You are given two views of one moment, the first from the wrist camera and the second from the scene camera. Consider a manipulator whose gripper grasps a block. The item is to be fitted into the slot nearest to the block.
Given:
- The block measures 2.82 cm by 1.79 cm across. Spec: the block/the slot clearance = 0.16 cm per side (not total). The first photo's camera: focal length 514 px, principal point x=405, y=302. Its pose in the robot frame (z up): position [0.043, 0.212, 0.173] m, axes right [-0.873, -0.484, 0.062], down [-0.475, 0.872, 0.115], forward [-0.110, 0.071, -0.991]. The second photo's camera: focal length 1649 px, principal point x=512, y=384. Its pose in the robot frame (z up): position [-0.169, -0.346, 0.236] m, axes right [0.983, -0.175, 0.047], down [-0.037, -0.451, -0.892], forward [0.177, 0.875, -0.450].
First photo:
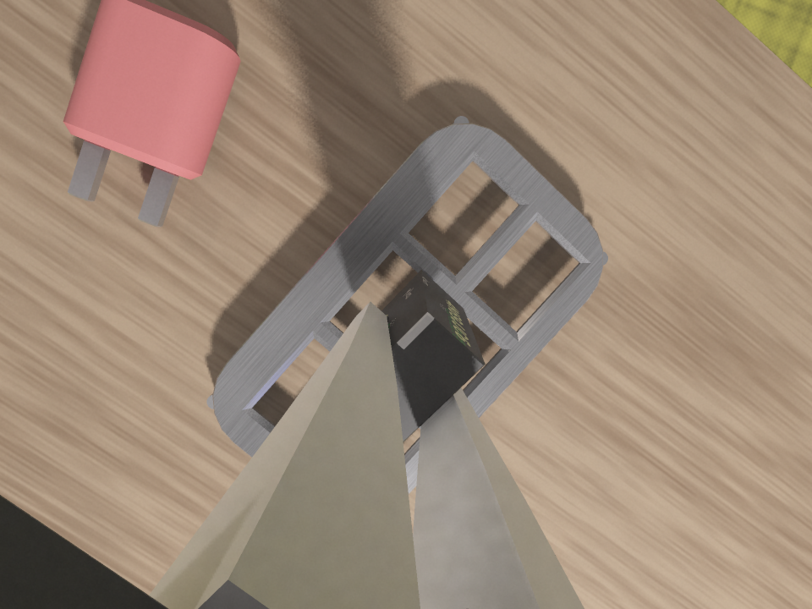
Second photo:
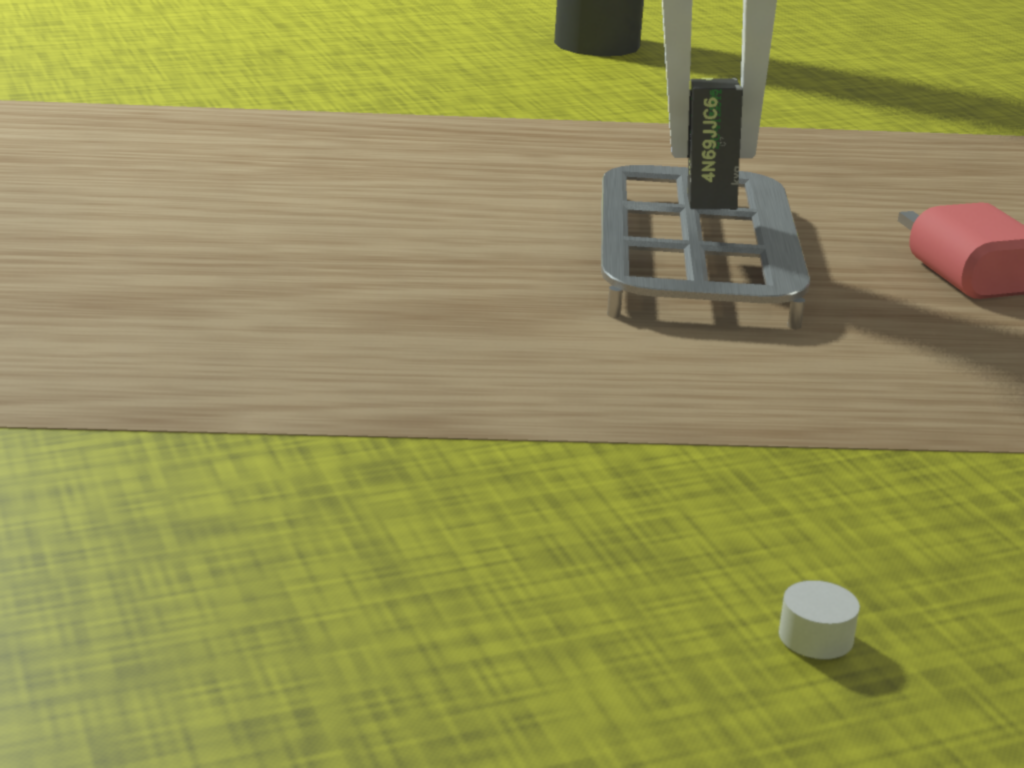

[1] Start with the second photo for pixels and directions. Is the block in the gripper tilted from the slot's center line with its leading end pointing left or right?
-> Right
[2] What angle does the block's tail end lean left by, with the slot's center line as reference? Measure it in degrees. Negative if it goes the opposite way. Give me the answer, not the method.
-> 4.2
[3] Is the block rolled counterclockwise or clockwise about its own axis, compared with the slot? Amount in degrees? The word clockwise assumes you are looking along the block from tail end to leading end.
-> 0.8° clockwise
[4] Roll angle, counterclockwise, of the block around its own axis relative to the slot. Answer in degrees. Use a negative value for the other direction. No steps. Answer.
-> -0.8
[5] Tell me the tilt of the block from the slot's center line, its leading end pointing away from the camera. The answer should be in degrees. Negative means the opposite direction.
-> -8.6
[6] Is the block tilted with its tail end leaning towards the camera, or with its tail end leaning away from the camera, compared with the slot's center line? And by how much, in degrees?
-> 8.6° away
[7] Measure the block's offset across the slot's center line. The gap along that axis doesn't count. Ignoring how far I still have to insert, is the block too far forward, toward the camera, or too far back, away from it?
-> It's too far forward.
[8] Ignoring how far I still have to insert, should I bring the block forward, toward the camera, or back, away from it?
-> I should bring it back.
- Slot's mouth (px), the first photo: x=385, y=307
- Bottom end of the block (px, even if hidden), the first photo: x=410, y=321
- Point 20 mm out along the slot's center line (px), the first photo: x=386, y=316
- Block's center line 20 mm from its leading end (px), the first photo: x=411, y=343
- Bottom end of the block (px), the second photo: x=711, y=202
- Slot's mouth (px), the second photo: x=728, y=226
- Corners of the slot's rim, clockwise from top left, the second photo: x=699, y=210, x=752, y=213, x=759, y=242, x=703, y=239
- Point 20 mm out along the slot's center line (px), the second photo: x=734, y=177
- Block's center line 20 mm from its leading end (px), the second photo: x=713, y=150
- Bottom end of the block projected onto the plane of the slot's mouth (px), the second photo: x=709, y=227
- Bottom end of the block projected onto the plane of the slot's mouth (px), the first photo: x=408, y=316
